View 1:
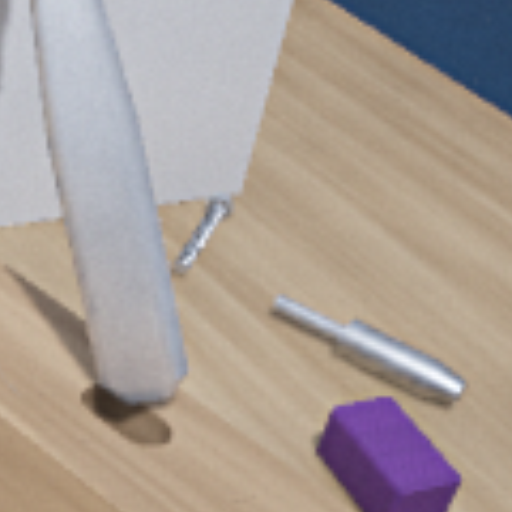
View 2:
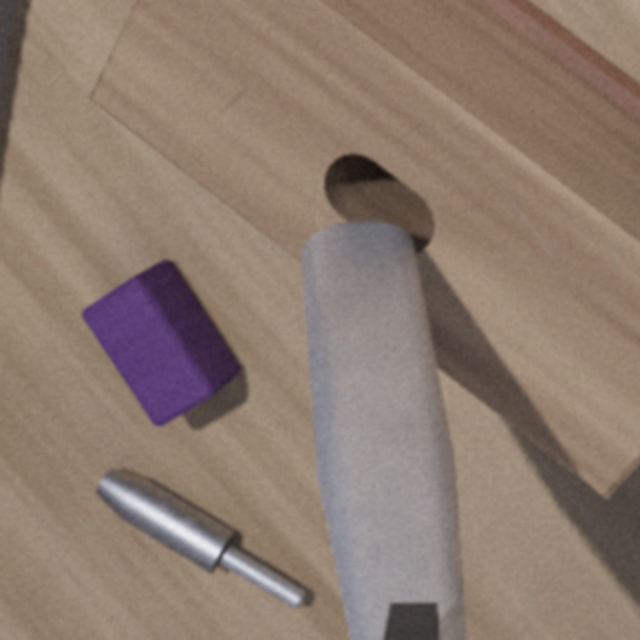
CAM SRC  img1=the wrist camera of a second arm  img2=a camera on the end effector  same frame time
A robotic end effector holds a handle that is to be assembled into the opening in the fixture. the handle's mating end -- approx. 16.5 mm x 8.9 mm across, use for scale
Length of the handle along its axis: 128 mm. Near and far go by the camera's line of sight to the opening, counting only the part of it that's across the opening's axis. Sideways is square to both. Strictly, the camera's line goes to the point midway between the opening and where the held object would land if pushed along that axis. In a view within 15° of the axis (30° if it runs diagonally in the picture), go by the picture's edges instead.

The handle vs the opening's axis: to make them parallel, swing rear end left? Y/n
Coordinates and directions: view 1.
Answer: no
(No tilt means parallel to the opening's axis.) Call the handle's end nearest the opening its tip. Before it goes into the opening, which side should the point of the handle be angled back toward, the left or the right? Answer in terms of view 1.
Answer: It should be angled back toward the left.
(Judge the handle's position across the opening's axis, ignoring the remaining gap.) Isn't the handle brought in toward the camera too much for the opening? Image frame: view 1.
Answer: No
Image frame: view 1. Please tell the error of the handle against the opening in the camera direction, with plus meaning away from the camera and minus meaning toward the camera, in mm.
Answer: +5 mm
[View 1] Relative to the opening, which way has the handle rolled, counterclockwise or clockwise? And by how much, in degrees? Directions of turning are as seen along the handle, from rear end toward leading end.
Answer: counterclockwise, 32°
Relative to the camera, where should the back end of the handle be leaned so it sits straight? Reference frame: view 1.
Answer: Toward the camera
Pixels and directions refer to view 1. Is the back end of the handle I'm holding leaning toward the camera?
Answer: No.
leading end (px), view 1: [147, 395]
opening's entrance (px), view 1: [126, 414]
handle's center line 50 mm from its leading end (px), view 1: [94, 138]
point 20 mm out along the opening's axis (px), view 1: [157, 328]
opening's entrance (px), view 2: [378, 205]
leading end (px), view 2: [355, 237]
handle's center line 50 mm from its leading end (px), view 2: [386, 465]
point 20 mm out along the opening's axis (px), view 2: [319, 256]
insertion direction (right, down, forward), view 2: [0.35, -0.37, 0.86]
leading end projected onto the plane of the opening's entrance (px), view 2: [362, 230]
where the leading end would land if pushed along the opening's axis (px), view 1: [144, 406]
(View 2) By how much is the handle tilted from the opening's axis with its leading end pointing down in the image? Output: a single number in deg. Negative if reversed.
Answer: -27
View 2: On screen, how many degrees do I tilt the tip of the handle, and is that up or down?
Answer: 27°, down
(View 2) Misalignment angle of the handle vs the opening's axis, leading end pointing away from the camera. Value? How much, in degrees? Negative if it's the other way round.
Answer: 14
